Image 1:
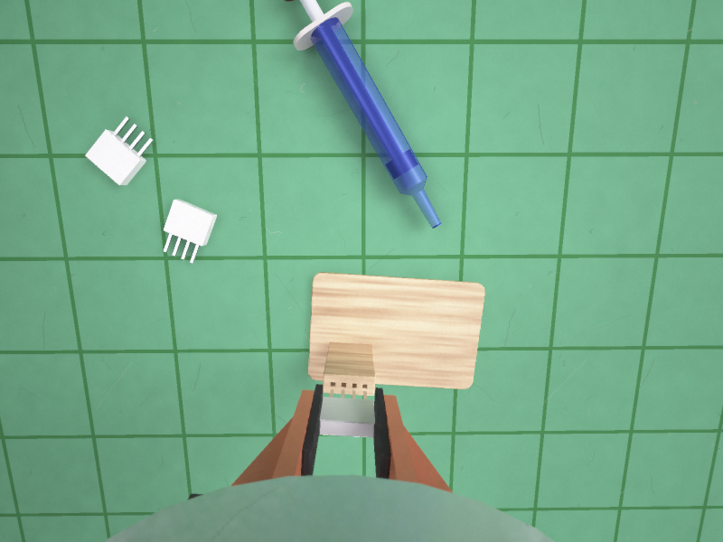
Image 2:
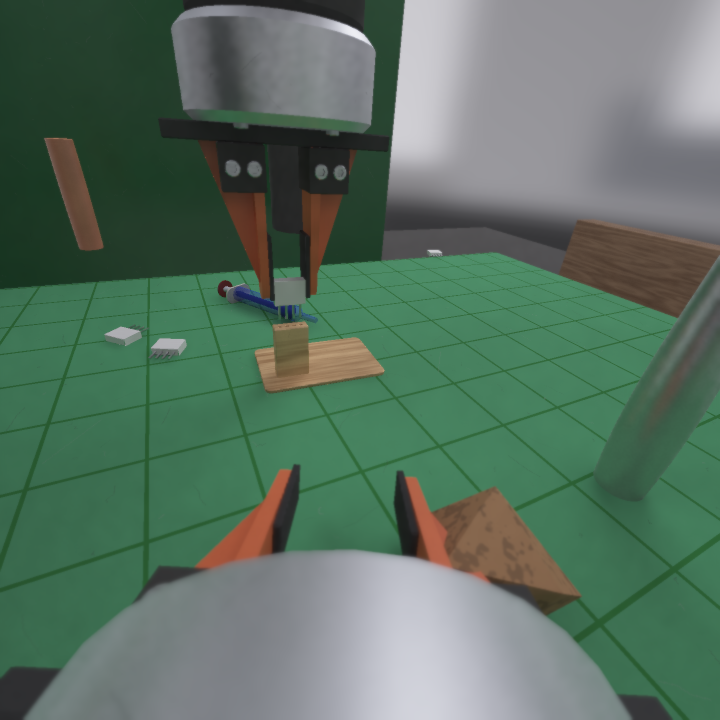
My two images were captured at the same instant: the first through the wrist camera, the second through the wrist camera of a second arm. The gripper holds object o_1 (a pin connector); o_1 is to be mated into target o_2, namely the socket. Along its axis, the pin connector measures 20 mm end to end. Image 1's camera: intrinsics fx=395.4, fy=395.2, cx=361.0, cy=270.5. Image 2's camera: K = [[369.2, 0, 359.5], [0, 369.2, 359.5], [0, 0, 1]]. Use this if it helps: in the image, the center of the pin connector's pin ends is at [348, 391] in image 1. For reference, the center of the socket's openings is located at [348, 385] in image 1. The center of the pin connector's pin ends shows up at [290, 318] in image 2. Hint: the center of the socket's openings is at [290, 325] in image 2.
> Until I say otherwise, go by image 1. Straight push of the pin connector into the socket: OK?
Yes. It's lined up and straight, so slide it straight in.
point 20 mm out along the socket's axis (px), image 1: [347, 419]
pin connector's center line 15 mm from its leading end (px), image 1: [347, 417]
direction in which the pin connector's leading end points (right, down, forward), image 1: [-0.01, -0.20, 0.98]
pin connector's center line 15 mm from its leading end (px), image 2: [289, 289]
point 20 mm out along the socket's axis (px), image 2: [289, 287]
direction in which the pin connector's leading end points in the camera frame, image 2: [-0.06, 0.86, 0.51]
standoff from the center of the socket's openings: 4.0 mm
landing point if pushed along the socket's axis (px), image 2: [290, 325]
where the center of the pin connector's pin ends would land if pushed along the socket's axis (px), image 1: [348, 385]
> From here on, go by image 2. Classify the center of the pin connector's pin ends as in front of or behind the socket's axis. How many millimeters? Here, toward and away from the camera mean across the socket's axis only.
0.0 mm
